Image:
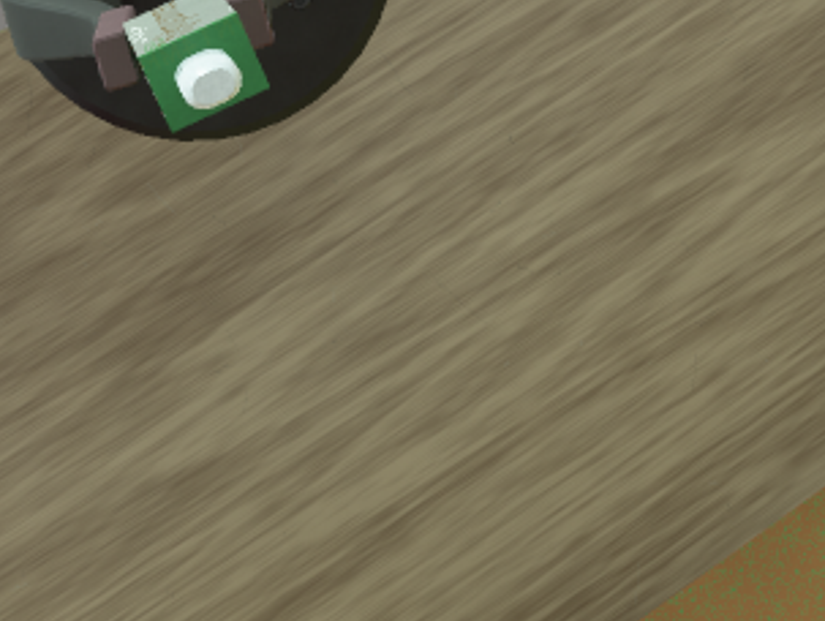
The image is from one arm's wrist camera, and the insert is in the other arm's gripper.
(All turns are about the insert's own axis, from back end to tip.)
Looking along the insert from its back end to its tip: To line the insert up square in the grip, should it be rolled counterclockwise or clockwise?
counterclockwise
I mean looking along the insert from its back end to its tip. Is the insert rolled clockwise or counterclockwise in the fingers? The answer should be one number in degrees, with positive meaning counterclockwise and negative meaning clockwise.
-8
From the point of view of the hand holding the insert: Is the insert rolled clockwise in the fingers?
yes
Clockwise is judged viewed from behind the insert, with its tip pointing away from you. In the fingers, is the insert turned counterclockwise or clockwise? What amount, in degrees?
clockwise, 8°
